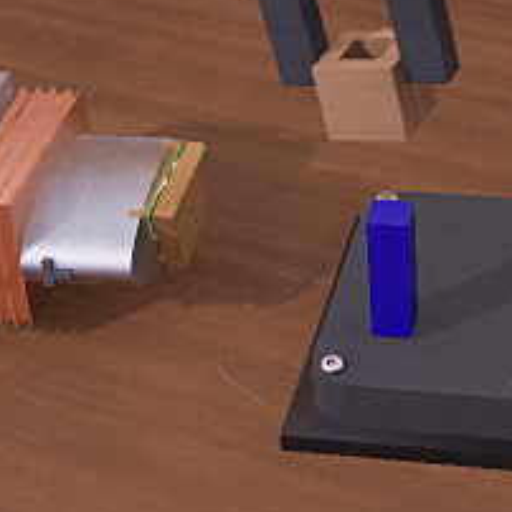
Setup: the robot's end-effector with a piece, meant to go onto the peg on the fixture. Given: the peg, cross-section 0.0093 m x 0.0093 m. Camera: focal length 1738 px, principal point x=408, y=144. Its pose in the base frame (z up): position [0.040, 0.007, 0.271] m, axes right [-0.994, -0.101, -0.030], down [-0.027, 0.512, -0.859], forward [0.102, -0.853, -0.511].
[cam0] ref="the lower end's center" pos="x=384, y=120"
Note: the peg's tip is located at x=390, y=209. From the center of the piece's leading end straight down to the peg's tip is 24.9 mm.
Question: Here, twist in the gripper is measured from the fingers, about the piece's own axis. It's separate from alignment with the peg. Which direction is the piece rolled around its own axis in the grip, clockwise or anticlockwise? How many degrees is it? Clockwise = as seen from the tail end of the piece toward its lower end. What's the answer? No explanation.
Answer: 0°
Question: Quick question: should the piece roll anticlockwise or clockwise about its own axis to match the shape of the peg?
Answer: anticlockwise
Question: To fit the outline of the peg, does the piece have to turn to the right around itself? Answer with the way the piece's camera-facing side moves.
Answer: yes
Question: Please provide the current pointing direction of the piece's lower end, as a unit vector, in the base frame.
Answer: [-0.18, 0.05, -0.98]
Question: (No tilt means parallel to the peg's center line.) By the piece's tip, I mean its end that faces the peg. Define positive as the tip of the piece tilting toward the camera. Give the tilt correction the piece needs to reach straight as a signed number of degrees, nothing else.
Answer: -4
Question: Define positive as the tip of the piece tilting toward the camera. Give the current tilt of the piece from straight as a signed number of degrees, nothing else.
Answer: 4
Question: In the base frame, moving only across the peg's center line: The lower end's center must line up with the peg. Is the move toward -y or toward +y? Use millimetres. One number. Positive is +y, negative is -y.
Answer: -3.8
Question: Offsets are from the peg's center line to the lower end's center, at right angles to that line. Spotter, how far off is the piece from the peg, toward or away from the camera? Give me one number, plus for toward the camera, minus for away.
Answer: +3.7 mm
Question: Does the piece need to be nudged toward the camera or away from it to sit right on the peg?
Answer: Away from it
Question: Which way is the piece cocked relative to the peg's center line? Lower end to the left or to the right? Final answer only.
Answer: right
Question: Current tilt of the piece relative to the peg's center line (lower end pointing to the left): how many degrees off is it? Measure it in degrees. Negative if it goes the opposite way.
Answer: -10
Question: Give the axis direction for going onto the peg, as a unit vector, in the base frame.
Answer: [0.00, 0.00, -1.00]
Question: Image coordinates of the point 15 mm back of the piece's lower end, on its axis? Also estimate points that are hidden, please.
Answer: x=369, y=57
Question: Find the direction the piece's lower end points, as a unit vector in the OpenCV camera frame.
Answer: [0.21, 0.87, 0.44]
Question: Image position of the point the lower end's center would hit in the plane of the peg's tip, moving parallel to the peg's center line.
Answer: x=388, y=218
